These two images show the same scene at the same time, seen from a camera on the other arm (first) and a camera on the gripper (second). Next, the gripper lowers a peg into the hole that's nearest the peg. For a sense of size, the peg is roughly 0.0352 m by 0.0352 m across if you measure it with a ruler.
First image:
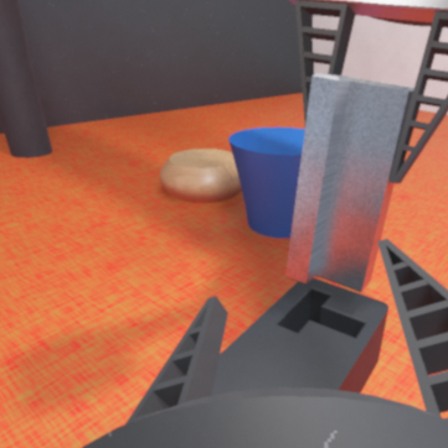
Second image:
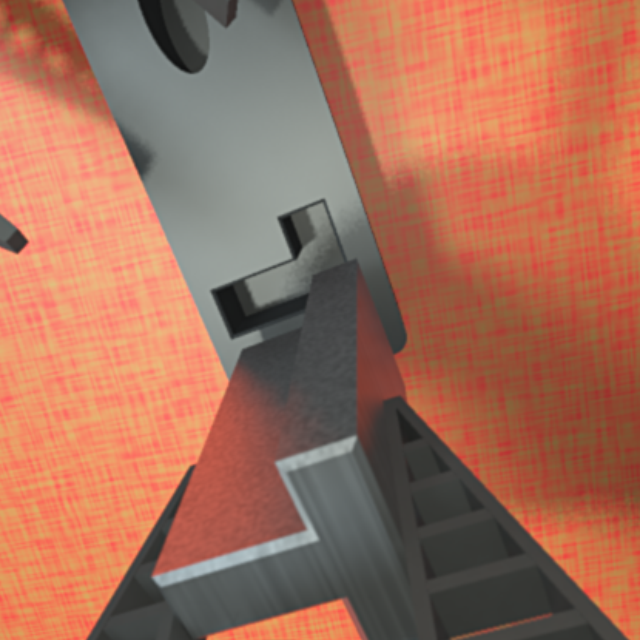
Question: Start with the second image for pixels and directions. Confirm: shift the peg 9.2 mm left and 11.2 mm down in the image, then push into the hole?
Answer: No. That move goes the wrong way. Tilt the peg's rear end 6.4° up in the image, pivoting on its tip. Shift the peg 9.2 mm left and 11.2 mm up in the image. Then push it straight in.
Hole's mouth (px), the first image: (326, 316)
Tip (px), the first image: (333, 276)
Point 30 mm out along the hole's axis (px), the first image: (332, 263)
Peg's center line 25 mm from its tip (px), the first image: (341, 230)
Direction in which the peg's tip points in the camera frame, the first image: [-0.13, 0.89, 0.43]
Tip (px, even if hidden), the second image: (315, 346)
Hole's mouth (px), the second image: (284, 291)
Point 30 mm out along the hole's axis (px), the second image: (271, 315)
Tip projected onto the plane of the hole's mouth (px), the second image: (318, 333)
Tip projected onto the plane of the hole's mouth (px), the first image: (330, 298)
